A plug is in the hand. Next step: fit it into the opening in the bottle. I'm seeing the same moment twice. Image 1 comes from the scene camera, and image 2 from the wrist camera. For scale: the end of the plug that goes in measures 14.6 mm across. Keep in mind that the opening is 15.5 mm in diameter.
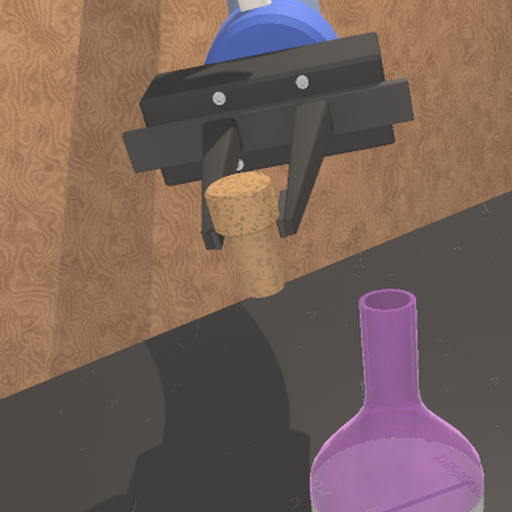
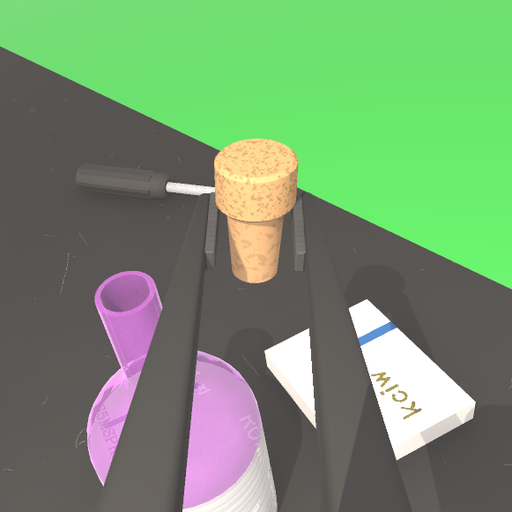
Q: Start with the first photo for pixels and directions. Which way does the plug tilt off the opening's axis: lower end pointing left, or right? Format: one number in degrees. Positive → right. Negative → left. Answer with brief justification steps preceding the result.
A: Lower end at x=265, y=288
30 mm back along its center line: x=241, y=200
If it were straight, that would be at x=254, y=196
The difference has a component of 12.9 px left
At about 3.28 px/mm, that's 12.9 / 3.28 = 3.9 mm
Its back end leans asin(3.9 / 30) = 7° that way, so its lower end points right
Answer: 7

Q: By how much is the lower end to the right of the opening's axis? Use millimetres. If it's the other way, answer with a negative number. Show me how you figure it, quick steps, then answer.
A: Lower end at x=265, y=288, opening at x=387, y=300
Gap along the axis ≈ 6.3 mm
Pushed straight in, it lands at x=268, y=306
Its miss has a component of 119.4 px left
Scale that way ≈ 3.04 px/mm
Offset = 119.4 / 3.04 = 39.3 mm
Answer: -39.3

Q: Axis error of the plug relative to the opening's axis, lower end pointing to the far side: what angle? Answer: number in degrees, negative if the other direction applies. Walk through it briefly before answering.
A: Lower end at x=265, y=288
30 mm back along its center line: x=241, y=200
If it were straight, that would be at x=254, y=196
The difference has a component of 2.0 px to the near side
At about 0.97 px/mm, that's 2.0 / 0.97 = 2.1 mm
Its back end leans asin(2.1 / 30) = 4° that way, so its lower end points to the far side
Answer: 4
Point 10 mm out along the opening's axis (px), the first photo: x=385, y=271
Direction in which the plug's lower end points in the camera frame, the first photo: [0.17, 0.78, 0.60]
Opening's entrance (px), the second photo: x=124, y=292
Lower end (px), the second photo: x=254, y=268
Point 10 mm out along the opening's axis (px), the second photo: x=116, y=268
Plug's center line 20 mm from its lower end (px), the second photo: x=255, y=209
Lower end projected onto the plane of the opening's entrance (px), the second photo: x=257, y=284
